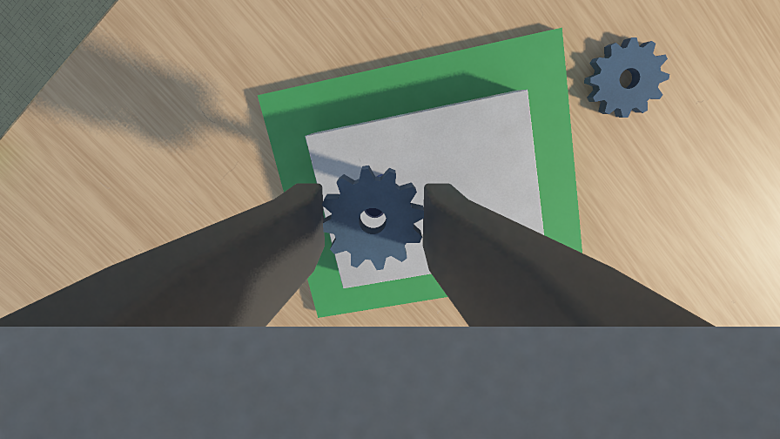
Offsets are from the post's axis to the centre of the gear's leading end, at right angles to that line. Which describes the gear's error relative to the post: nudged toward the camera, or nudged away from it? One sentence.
It's nudged away from the camera.
